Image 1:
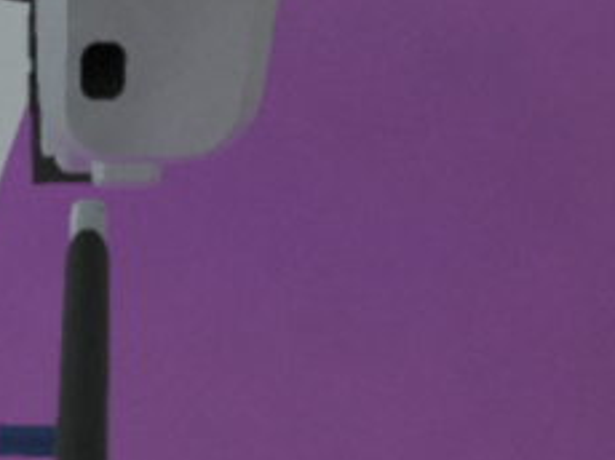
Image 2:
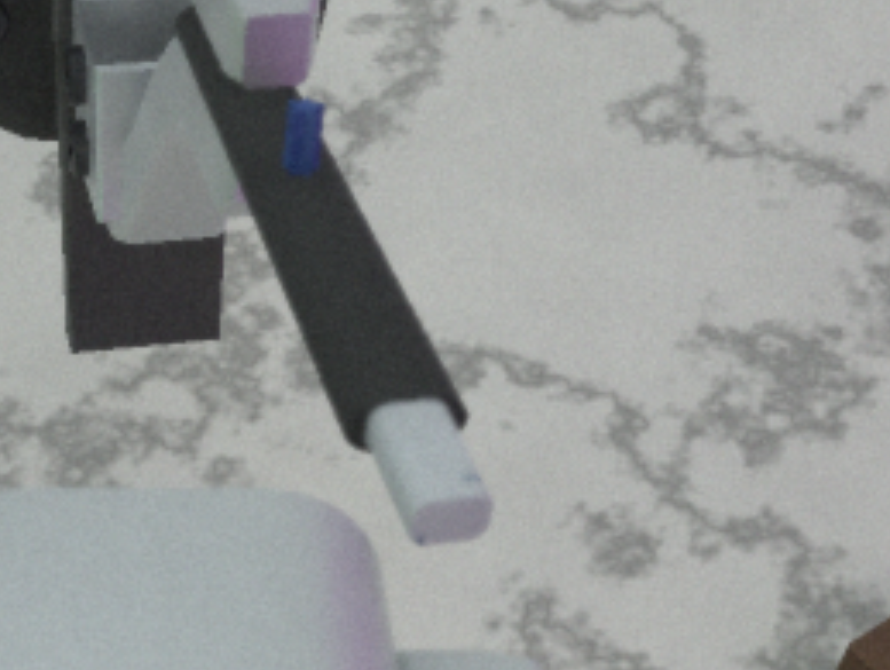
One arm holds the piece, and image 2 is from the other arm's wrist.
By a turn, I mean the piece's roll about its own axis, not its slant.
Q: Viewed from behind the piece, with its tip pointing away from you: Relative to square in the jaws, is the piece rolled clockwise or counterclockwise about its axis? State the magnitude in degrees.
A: 0°
